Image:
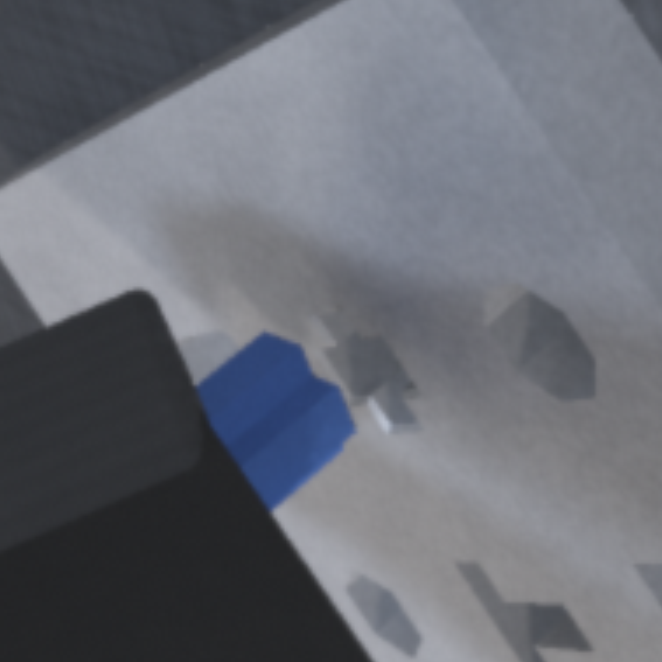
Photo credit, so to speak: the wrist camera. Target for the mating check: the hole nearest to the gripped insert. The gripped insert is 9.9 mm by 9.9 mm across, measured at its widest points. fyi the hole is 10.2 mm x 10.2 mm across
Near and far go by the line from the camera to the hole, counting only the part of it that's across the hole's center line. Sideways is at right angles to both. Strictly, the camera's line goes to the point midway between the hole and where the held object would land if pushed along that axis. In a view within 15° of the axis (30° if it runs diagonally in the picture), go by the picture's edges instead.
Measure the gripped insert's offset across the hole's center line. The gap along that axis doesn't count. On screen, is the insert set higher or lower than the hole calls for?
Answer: higher

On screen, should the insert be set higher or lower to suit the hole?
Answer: lower

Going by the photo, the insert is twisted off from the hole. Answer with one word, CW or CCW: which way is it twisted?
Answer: CW
